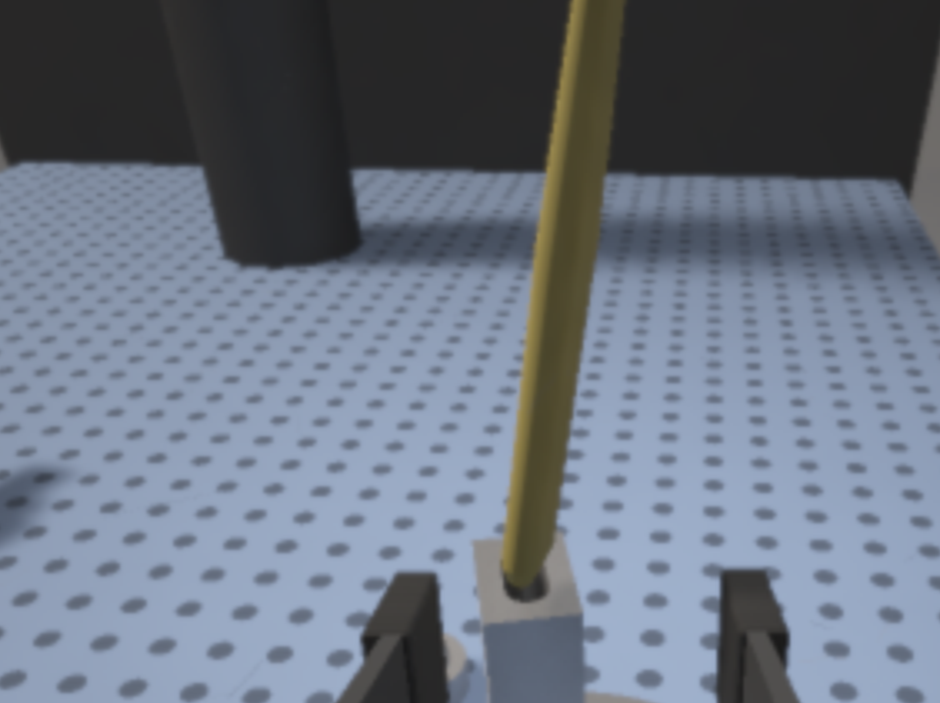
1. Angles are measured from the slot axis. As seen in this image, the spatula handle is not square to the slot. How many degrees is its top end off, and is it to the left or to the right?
9 degrees, to the right
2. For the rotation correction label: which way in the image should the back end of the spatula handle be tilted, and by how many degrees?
Left, 9°
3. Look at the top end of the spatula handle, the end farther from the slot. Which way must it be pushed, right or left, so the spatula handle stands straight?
Left
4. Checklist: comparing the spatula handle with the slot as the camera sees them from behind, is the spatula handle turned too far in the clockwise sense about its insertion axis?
Yes
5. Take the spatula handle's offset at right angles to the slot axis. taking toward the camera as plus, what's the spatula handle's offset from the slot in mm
+6 mm
